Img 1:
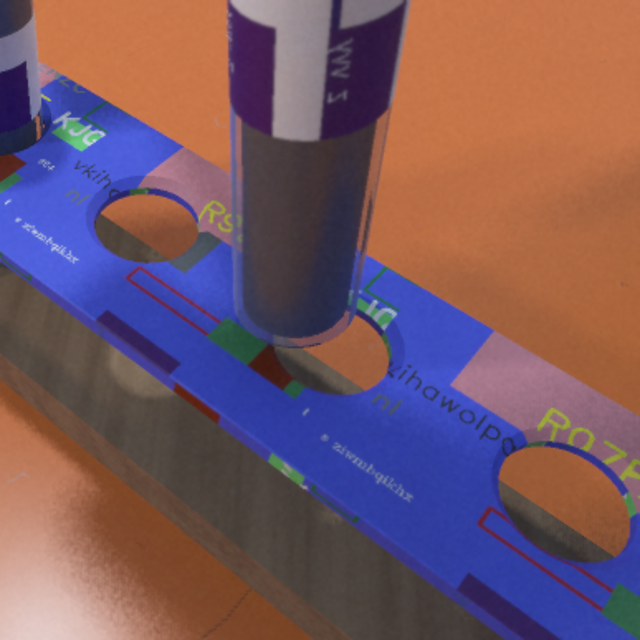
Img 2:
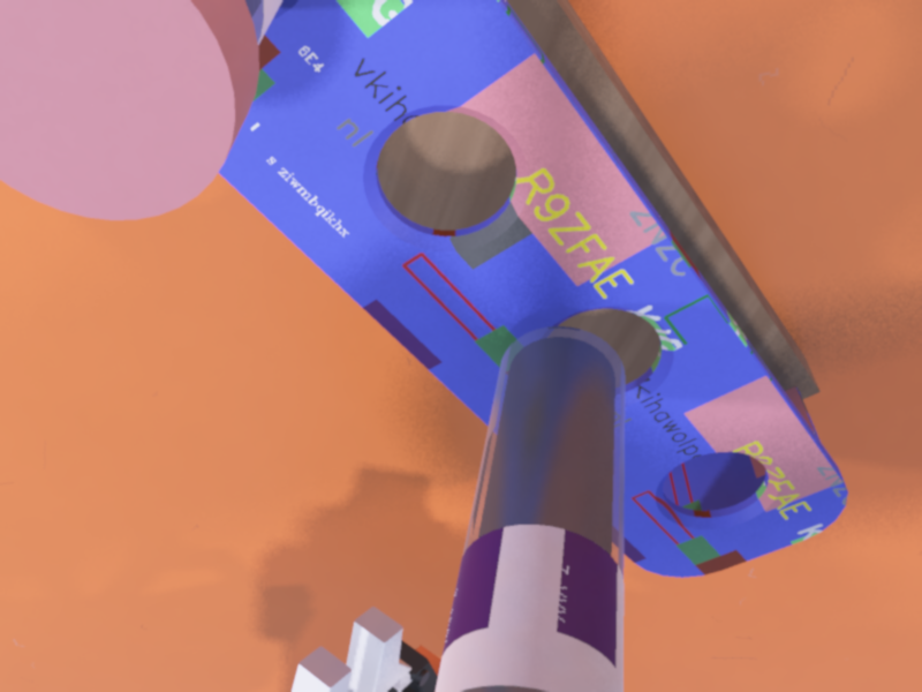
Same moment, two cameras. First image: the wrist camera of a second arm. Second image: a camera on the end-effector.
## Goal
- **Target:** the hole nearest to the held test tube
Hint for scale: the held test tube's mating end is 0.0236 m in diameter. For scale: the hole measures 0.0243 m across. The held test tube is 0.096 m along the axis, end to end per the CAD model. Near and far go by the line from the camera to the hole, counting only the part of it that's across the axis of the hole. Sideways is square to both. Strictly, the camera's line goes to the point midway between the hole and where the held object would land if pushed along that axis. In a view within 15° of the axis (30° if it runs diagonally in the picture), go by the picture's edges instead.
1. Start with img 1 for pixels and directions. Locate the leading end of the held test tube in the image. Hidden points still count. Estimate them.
(294, 303)

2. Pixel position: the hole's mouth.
(334, 339)

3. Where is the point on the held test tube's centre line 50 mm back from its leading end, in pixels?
(311, 74)

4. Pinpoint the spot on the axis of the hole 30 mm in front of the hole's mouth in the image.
(378, 234)

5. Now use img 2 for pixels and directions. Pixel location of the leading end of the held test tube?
(562, 373)

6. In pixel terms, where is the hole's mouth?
(602, 361)

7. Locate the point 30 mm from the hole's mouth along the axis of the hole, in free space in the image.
(621, 478)

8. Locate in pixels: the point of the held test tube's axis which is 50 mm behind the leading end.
(539, 593)

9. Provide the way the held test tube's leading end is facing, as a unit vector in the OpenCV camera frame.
[0.16, -0.59, 0.79]

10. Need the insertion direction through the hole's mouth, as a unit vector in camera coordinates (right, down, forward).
[0.02, -0.65, 0.76]

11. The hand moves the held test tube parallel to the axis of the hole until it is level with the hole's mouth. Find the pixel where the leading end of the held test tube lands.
(559, 345)

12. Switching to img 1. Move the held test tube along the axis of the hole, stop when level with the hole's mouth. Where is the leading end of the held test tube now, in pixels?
(286, 329)

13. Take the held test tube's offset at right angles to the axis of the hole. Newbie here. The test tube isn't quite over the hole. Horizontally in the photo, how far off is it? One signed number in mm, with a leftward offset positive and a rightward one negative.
+10 mm

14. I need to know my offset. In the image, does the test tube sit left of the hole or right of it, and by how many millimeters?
Left of it, 10 mm

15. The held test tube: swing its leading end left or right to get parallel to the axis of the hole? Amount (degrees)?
left, 9°

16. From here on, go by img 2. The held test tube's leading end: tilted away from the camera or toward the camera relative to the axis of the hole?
away

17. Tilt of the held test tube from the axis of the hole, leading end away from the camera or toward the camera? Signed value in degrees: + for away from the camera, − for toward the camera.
5
